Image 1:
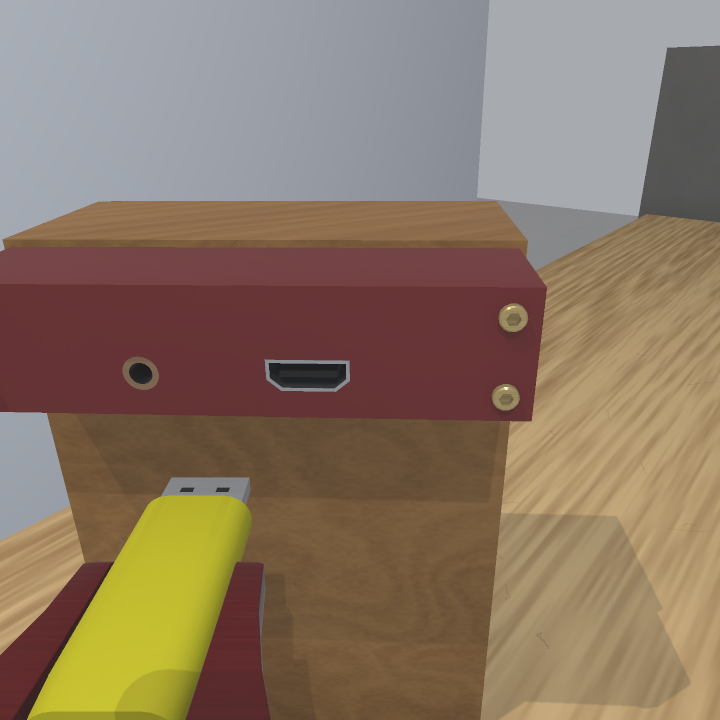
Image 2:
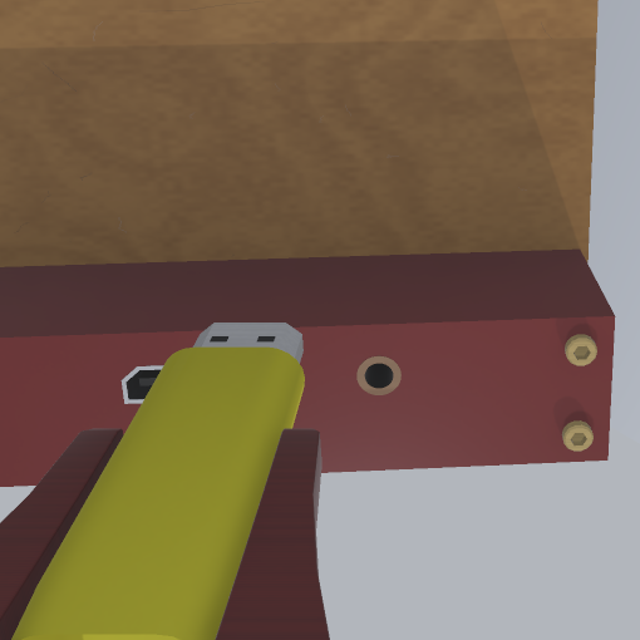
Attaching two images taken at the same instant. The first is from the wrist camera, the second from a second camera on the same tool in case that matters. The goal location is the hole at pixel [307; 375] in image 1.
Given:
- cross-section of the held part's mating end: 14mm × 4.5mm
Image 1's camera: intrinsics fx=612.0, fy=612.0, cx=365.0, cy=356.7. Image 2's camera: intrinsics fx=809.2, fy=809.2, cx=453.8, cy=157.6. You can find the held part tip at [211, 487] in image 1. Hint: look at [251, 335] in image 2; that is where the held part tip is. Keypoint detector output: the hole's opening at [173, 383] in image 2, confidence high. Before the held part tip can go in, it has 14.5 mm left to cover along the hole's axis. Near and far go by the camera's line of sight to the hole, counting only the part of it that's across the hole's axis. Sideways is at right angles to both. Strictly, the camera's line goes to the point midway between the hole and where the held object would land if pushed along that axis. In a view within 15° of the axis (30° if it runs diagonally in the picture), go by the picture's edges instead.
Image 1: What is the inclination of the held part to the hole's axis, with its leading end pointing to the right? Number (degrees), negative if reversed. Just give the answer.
-1.3
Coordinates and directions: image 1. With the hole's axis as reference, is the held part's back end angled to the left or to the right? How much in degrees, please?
1.3° right
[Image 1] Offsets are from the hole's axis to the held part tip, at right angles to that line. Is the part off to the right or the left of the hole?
It's off to the left.
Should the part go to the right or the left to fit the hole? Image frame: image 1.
It should go to the right.
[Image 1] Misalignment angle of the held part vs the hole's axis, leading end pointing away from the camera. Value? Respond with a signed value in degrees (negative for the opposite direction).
4.9
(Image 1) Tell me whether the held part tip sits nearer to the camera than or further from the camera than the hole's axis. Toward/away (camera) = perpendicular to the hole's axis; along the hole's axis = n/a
Further
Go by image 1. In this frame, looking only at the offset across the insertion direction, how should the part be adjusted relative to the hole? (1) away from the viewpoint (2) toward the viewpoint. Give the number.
2
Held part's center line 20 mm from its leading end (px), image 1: [180, 560]
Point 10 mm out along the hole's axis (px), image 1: [299, 400]
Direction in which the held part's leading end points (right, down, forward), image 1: [0.00, -0.35, 0.94]
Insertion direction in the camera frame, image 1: [0.05, -0.41, 0.91]
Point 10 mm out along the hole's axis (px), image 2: [154, 420]
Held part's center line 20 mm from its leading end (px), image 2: [210, 432]
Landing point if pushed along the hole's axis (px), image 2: [269, 289]
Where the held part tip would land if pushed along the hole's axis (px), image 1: [232, 444]
